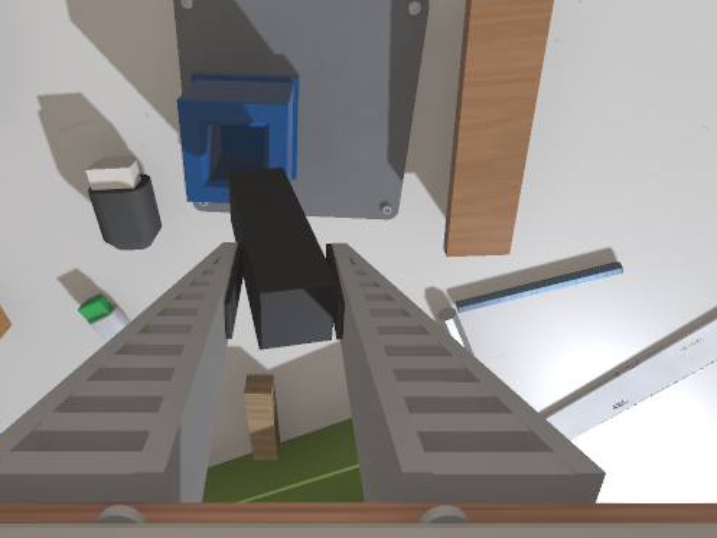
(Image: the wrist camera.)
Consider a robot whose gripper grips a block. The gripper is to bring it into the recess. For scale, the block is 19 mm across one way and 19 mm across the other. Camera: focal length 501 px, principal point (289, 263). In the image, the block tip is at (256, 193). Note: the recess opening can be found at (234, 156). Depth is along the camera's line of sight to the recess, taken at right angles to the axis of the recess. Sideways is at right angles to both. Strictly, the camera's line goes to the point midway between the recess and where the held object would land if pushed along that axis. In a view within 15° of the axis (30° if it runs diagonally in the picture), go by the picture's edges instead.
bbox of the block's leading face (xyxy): [229, 168, 280, 217]
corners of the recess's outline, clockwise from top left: (203, 126), (263, 128), (263, 184), (207, 181)
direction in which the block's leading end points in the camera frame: [-0.20, -0.56, 0.80]
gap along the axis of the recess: 10.4 mm
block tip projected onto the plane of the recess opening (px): (259, 181)

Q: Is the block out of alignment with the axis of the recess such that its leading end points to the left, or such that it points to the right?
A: left

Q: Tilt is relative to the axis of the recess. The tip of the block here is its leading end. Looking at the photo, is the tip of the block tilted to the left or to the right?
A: To the left.

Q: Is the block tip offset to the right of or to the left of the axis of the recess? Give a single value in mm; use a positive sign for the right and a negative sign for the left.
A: 11.6

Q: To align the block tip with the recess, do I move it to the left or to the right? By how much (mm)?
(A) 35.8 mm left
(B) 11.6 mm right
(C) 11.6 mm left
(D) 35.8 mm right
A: C

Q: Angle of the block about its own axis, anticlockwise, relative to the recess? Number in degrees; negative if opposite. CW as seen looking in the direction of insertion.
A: 0

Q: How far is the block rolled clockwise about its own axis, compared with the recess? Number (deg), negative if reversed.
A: 0

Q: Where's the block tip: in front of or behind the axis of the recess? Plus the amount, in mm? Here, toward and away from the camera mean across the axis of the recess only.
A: behind, 6.1 mm

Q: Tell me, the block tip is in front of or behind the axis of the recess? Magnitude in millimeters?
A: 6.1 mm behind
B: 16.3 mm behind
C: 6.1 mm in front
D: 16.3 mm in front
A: A

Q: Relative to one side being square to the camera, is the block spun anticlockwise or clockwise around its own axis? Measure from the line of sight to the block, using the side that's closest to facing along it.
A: clockwise
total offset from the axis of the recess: 13.1 mm
